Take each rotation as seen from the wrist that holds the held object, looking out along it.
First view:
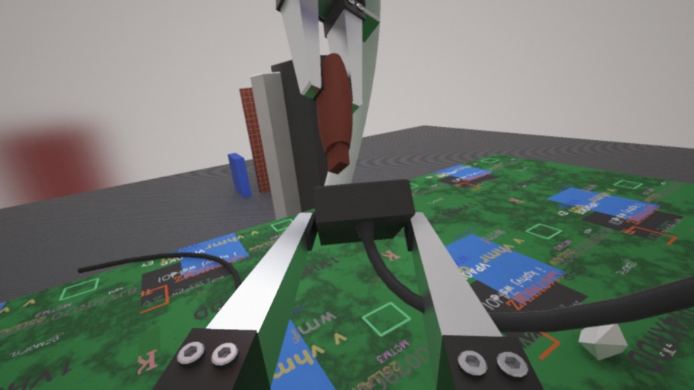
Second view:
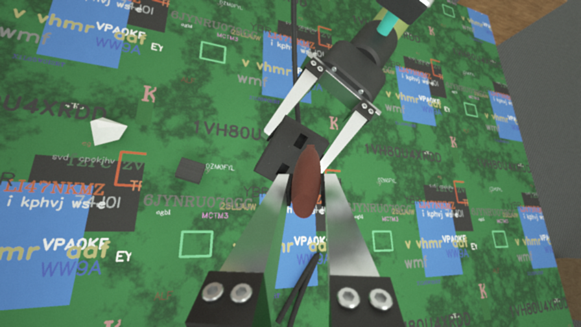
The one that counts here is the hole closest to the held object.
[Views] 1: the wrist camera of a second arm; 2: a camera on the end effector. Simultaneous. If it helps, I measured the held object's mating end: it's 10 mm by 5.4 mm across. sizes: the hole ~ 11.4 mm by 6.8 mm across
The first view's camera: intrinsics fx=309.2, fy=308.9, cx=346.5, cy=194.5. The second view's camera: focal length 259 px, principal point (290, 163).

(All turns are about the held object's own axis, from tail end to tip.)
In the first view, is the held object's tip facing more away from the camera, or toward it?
Toward
